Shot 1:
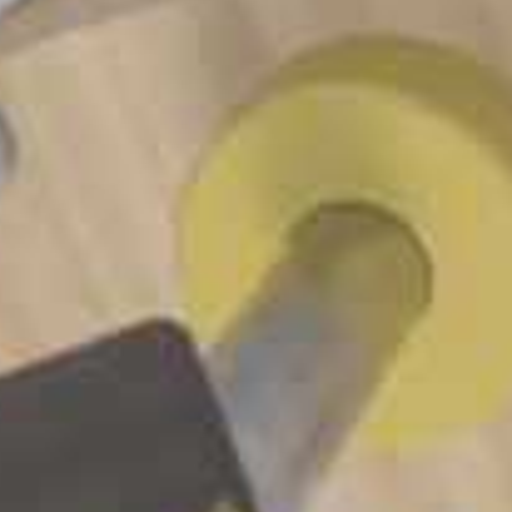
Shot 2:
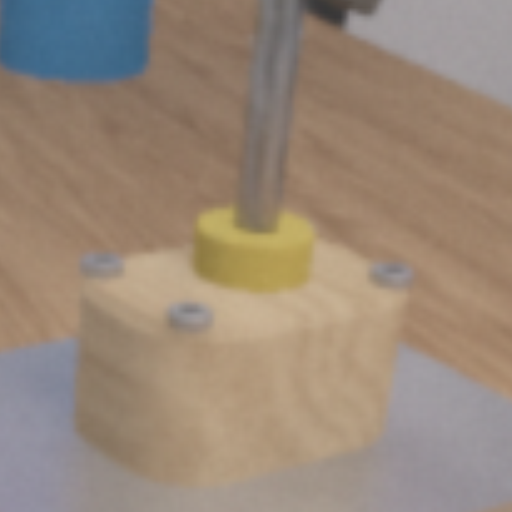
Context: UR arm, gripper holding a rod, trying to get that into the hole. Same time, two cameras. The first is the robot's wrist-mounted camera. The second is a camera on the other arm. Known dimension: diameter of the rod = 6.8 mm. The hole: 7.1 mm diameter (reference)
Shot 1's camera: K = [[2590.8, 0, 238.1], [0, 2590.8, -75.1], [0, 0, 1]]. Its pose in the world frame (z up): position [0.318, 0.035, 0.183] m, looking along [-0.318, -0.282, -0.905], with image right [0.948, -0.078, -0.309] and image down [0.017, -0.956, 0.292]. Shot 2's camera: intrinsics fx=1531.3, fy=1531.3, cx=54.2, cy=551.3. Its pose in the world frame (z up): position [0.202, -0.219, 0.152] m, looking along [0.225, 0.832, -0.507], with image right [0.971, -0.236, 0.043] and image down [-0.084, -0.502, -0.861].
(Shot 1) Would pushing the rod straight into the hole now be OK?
Yes. It's lined up and straight, so slide it straight in.
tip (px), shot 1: x=355, y=275
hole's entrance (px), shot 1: x=356, y=273
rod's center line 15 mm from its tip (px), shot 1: x=254, y=431
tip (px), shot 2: x=256, y=222
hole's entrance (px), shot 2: x=255, y=225
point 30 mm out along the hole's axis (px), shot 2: x=279, y=15
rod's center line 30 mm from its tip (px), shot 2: x=279, y=12
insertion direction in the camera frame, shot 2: [-0.04, 0.86, 0.51]
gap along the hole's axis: 0.3 mm
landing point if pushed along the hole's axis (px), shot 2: x=255, y=225
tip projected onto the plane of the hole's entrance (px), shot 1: x=357, y=272
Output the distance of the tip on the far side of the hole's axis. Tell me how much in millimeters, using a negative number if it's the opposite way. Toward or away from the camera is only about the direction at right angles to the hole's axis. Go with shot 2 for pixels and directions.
0.0
